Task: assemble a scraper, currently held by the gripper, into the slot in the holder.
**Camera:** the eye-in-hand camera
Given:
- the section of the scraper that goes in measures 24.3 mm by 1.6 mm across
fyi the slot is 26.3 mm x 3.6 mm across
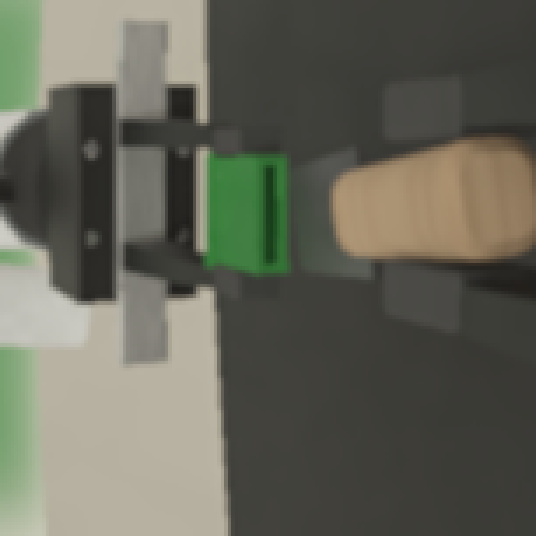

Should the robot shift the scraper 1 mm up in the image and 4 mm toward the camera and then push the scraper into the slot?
Not yet. That move goes the wrong way. Tilt the scraper's back end 2.6° down in the image and 9.4° away from the camera, pivoting on its leading end. Turn it 6.2° clockwise, as seen from its back end. Move the scraper 1 mm up in the image and 4 mm away from the camera. Then guide it straight in.
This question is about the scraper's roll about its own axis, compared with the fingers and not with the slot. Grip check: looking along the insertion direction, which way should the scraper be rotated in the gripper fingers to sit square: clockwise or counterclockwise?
Clockwise
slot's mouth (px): (271, 214)
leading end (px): (296, 220)
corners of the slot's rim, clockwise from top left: (264, 165), (277, 165), (278, 263), (266, 264)
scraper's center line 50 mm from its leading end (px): (349, 214)
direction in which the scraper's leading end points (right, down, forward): [-0.29, 0.08, 0.95]
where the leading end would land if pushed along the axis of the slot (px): (256, 216)
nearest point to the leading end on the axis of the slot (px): (313, 218)
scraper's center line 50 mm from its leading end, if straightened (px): (387, 230)
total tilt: 9.7°
